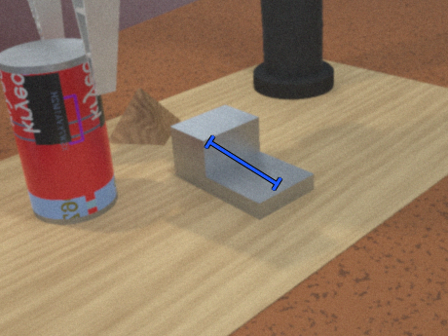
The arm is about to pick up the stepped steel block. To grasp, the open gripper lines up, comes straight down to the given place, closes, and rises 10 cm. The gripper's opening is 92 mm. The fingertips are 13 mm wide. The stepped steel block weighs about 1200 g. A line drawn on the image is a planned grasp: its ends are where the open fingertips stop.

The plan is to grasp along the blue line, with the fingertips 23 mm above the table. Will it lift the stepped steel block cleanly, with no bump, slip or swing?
No.
